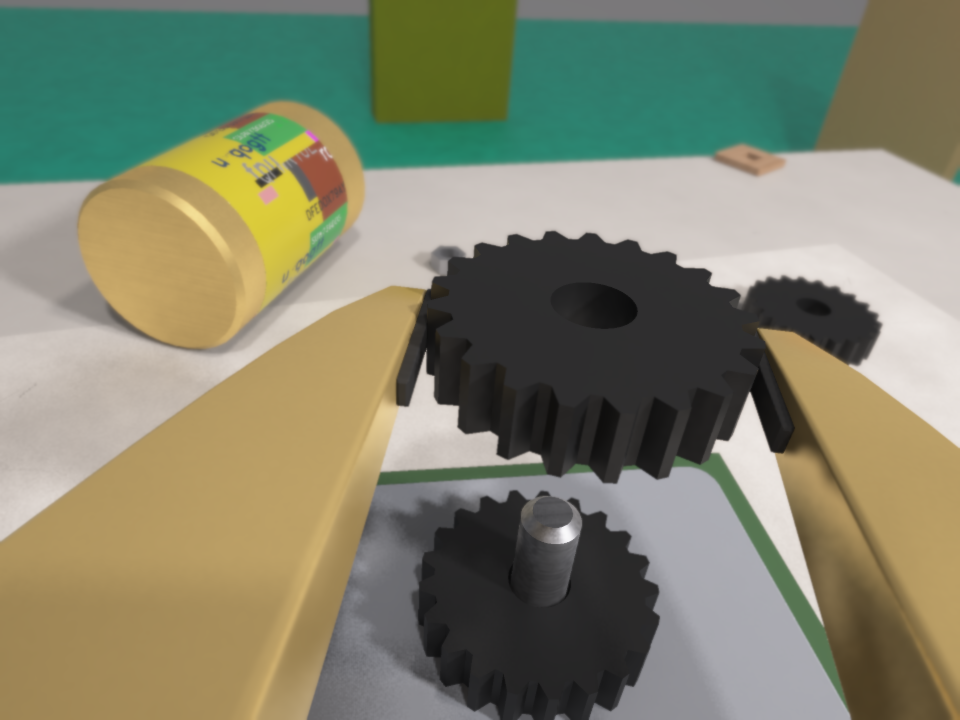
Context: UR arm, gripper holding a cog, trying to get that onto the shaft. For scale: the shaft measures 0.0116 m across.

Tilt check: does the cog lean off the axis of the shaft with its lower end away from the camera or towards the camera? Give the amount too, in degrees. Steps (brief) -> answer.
If it were straight, the cog would be seen about 54° from end-on
It's seen about 54° from end-on
Its top leans 54 - 54 = 0°
Answer: 0°
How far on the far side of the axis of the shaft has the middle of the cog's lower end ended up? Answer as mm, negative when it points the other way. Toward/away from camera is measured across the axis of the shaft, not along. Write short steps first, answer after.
Lower end at [581, 368], shaft at [552, 511]
Gap along the axis ≈ 33.1 mm
Pushed straight on, it lands at [553, 509]
Its miss has a component of 2.7 px away from the camera
Scale that way ≈ 4.05 px/mm
Offset = 2.7 / 4.05 = 0.7 mm
Answer: +0.7
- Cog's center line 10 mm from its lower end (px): [591, 315]
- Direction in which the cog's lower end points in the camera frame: [-0.07, 0.81, 0.59]
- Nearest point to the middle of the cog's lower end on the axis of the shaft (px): [580, 371]
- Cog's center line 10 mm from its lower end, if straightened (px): [591, 315]
